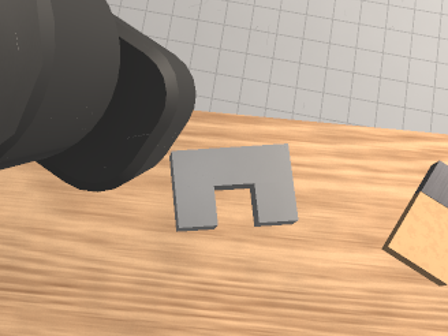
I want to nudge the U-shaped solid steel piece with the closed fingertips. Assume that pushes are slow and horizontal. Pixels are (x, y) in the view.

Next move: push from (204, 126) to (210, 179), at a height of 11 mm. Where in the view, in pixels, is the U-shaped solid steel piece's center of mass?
(231, 183)

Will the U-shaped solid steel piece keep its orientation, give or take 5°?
No.
